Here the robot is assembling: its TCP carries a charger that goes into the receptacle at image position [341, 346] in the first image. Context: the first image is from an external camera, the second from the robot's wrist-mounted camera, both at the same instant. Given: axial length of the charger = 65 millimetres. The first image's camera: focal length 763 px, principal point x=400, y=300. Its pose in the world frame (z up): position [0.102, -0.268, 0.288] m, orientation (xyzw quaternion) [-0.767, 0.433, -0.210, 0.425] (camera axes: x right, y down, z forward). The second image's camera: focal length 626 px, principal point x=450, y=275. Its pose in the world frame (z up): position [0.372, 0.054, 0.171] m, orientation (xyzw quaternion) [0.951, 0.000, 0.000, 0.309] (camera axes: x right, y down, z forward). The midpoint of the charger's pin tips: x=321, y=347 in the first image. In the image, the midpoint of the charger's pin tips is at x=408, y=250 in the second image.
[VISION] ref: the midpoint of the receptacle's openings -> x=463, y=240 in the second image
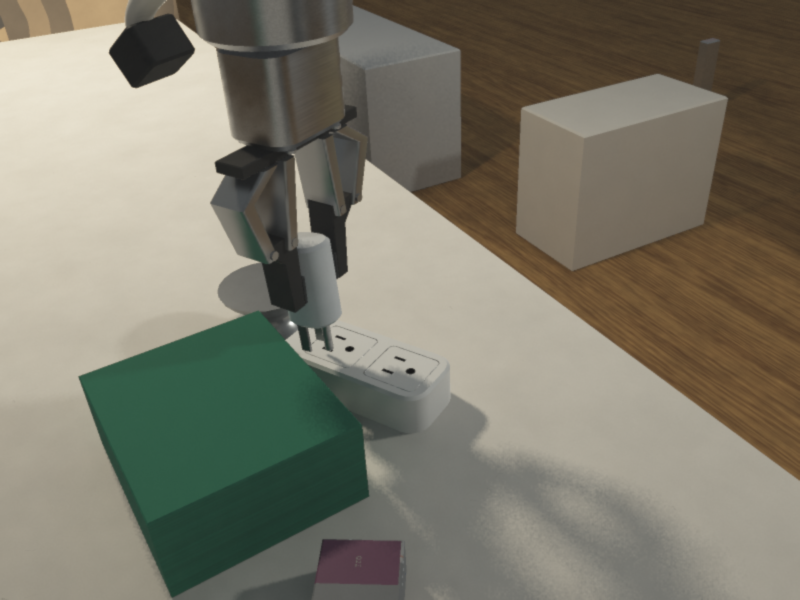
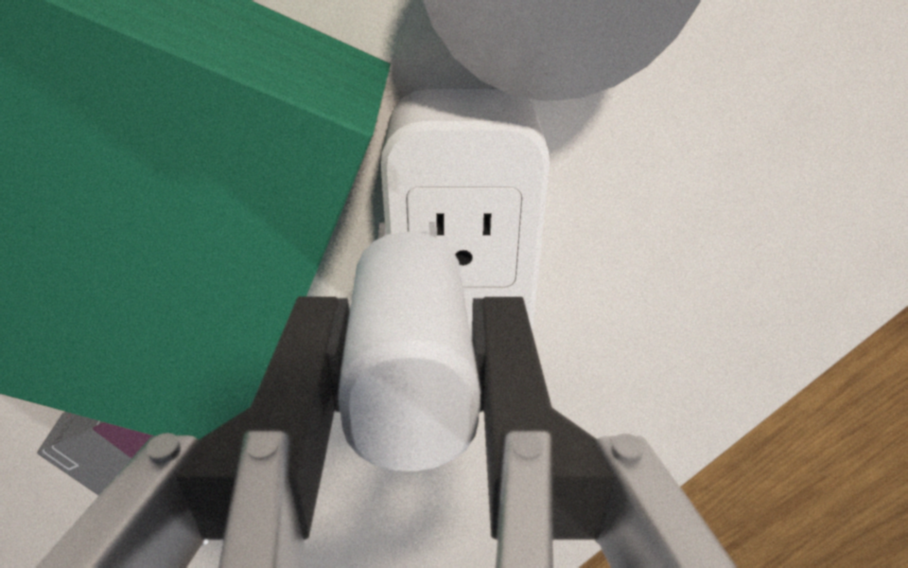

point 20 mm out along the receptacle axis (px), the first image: x=338, y=317
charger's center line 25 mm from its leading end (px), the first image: x=314, y=307
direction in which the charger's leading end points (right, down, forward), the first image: [0.12, 0.89, 0.44]
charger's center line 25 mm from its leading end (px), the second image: x=408, y=298
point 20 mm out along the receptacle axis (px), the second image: x=464, y=283
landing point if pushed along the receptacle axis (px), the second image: x=410, y=234
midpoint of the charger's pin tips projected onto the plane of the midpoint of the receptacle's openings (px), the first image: x=323, y=358
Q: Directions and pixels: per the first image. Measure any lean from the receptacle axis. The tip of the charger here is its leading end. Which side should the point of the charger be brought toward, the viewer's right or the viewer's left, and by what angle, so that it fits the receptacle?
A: The viewer's left, 3°
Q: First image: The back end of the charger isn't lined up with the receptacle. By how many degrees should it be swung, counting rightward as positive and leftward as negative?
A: +3°
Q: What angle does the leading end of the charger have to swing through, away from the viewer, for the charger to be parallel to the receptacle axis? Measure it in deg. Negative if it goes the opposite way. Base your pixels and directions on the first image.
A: 7
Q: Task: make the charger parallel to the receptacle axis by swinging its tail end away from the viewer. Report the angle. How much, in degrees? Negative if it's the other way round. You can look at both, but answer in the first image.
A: -7
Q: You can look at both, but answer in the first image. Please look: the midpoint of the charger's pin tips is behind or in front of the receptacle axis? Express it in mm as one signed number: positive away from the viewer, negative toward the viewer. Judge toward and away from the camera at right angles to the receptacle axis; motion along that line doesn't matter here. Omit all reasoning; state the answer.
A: -9.8
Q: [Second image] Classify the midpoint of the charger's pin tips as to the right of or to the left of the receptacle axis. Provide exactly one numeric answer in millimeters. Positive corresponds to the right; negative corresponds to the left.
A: -14.8
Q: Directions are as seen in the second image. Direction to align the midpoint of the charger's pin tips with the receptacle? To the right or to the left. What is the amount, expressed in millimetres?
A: 14.8 mm right
